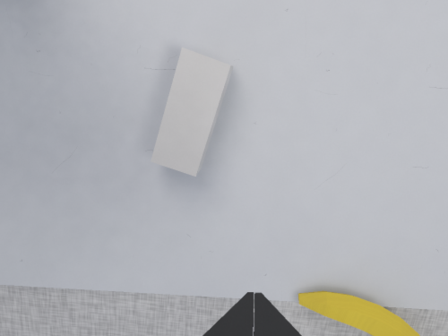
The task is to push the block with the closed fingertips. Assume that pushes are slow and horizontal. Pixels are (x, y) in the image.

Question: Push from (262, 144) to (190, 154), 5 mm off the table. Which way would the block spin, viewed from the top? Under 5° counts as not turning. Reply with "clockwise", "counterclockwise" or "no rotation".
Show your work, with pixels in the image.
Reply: In the image, it goes mostly left.
The center of mass is at (192, 113).
The push's line passes below the center of mass.
Pushing left, below the center of mass, turns it clockwise.
Answer: clockwise
